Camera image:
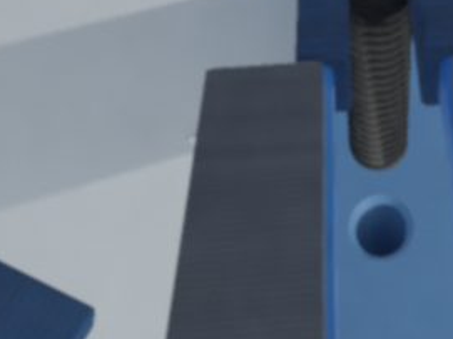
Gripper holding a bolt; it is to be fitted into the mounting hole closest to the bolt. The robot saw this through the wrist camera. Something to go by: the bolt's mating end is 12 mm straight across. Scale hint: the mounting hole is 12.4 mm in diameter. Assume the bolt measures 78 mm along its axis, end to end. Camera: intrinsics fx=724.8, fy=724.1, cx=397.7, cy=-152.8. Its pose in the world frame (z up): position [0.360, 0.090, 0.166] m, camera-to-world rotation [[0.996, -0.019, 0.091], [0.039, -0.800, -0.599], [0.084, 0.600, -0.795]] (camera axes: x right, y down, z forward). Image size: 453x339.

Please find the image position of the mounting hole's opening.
(381,226)
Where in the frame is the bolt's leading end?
(378,144)
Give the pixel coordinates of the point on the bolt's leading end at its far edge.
(378,118)
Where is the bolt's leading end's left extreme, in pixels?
(349,144)
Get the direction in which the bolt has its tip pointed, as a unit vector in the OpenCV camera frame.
[-0.01, 0.80, 0.60]
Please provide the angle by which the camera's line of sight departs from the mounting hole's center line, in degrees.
25.4
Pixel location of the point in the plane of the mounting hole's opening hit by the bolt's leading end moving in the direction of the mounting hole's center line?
(378,240)
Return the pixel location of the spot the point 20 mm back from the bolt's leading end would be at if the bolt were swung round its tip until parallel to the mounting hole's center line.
(378,83)
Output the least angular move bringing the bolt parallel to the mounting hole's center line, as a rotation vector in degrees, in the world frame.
[0, 0, 0]
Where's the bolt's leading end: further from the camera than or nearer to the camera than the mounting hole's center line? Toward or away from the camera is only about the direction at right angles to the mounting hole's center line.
Nearer
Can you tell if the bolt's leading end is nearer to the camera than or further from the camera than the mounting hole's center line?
Nearer
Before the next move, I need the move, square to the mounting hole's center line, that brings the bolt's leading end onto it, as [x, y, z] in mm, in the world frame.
[0.8, 0.0, -3.2]
